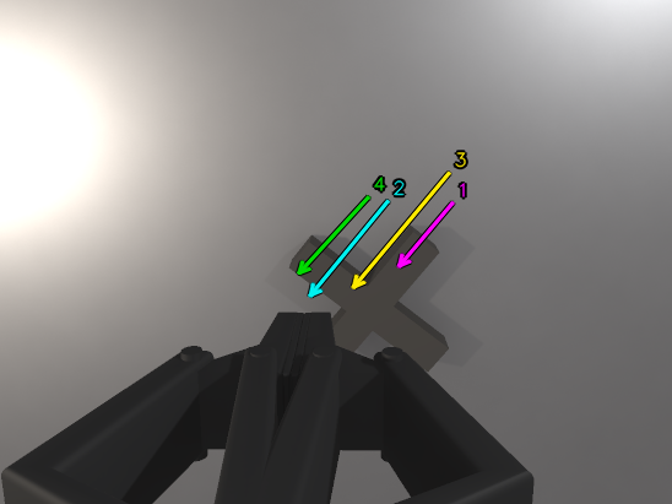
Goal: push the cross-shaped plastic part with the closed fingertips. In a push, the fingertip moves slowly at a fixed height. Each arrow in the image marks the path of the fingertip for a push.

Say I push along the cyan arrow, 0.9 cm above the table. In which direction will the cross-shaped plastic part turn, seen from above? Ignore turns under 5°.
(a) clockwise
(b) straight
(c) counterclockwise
c
